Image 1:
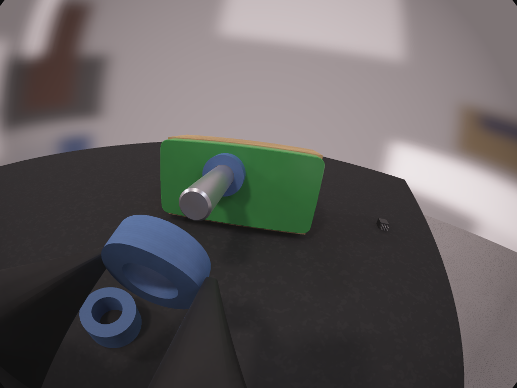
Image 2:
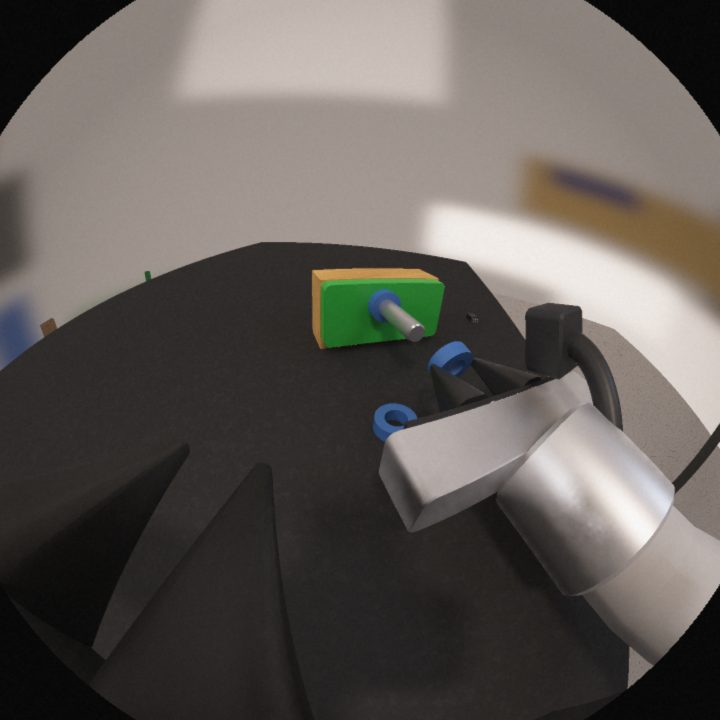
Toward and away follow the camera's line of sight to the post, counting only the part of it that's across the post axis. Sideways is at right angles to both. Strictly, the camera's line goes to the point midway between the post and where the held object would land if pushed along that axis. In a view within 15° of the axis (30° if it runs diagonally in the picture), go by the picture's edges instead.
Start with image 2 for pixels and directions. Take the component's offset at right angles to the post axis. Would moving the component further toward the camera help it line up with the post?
Yes
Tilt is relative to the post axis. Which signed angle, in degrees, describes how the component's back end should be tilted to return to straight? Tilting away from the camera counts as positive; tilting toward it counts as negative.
-11°
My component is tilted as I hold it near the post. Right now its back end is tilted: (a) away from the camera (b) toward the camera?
a
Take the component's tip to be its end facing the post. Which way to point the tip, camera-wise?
Away from the camera.
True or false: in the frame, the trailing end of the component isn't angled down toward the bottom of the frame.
False
